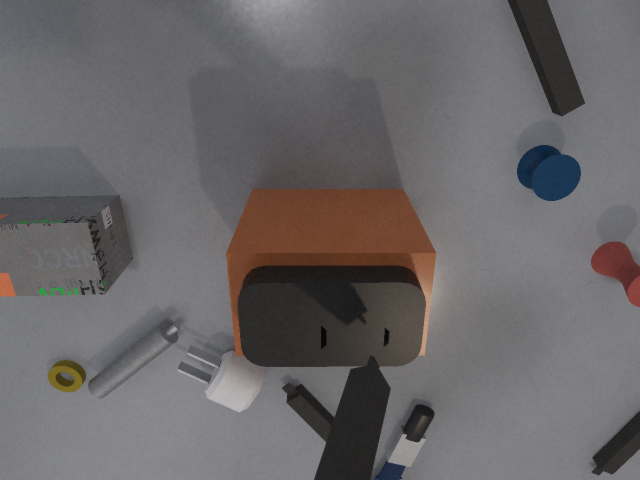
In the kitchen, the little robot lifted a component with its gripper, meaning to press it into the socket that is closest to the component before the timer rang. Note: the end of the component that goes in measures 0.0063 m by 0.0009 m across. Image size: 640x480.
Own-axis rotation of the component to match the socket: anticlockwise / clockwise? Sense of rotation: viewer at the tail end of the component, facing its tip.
Clockwise

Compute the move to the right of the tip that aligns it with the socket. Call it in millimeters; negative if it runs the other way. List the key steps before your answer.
Tip at [375, 361], socket at [386, 337]
Gap along the axis ≈ 12.1 mm
Pushed straight in, it lands at [371, 338]
Its miss has a component of 15.0 px to the left
Scale that way ≈ 2.93 px/mm
Offset = 15.0 / 2.93 = 5.1 mm
Answer: 5.1

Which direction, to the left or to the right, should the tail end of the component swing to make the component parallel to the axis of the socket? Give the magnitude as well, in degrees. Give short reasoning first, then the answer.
Tip at [375, 361]
30 mm back along its center line: [353, 441]
If it were straight, that would be at [387, 436]
The difference has a component of 35.5 px to the left
At about 3.78 px/mm, that's 35.5 / 3.78 = 9.4 mm
Its tail end leans asin(9.4 / 30) = 18° that way, so its tip points to the right
Answer: Right, 18 degrees

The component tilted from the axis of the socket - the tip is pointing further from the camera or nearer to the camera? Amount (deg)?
Nearer, 4 degrees

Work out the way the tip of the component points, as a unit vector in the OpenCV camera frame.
[0.29, -0.51, 0.81]
